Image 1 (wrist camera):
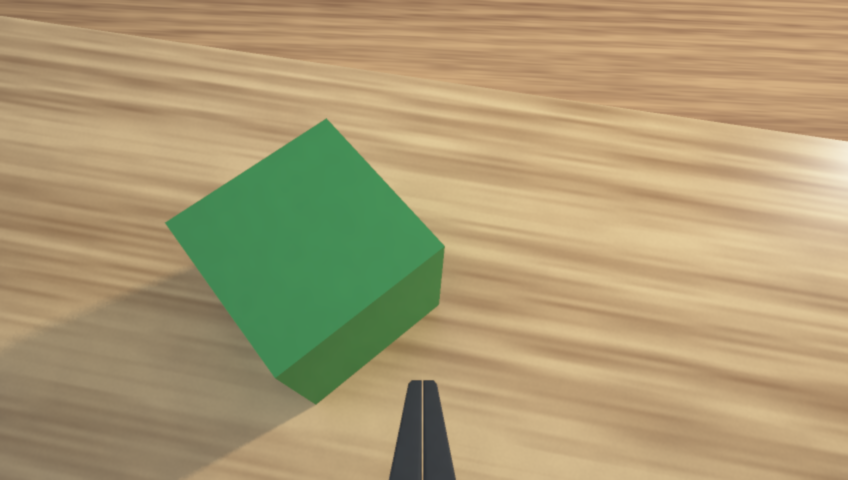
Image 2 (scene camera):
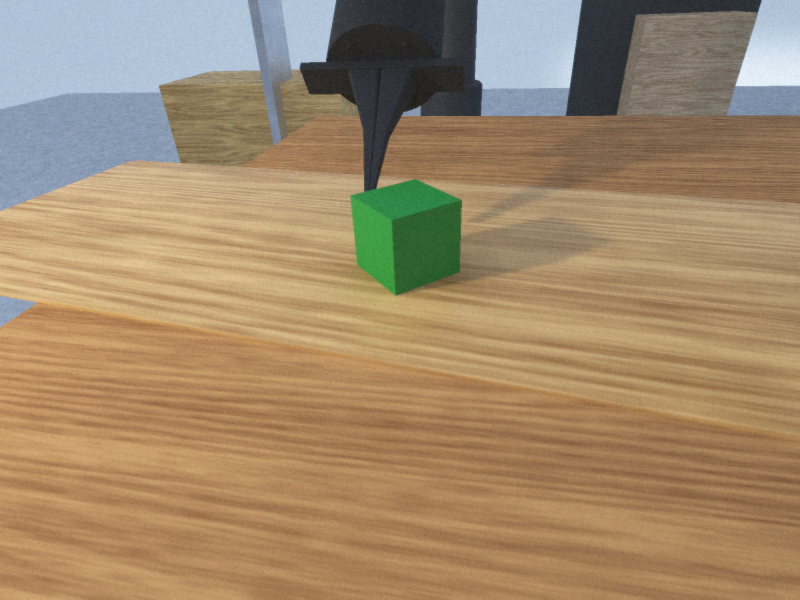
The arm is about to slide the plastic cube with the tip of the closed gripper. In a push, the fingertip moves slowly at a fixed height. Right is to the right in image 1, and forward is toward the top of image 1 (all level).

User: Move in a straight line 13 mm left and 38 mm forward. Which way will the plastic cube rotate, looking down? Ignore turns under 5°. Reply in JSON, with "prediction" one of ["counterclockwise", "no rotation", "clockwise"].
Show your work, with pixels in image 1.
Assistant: The push goes from (422, 385) to (366, 216).
In image 1, it goes mostly up.
The center of mass is at (321, 269). Projected to the push's height, it's at (312, 251).
The push's line passes right of the center of mass.
Pushing up, right of the center of mass, turns it counterclockwise.
Answer: {"prediction": "counterclockwise"}
